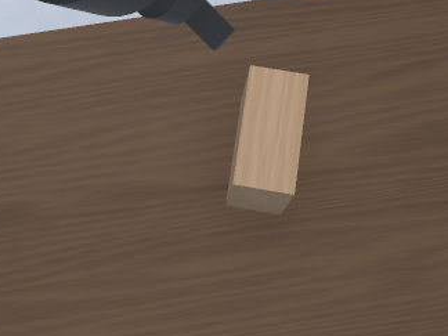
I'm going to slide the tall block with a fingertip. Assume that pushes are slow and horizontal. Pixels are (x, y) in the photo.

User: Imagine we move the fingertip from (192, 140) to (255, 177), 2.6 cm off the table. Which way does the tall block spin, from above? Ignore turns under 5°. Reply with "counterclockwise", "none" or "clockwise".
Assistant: counterclockwise
